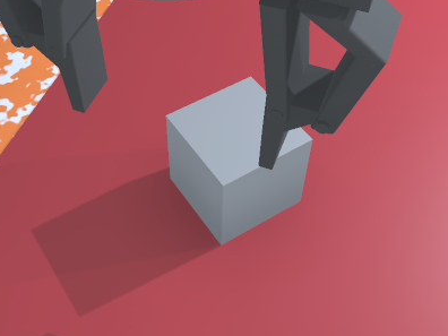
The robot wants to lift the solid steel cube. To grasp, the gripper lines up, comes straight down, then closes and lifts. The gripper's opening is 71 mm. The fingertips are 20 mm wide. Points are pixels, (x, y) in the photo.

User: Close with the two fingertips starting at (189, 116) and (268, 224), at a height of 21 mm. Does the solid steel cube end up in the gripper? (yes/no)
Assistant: yes
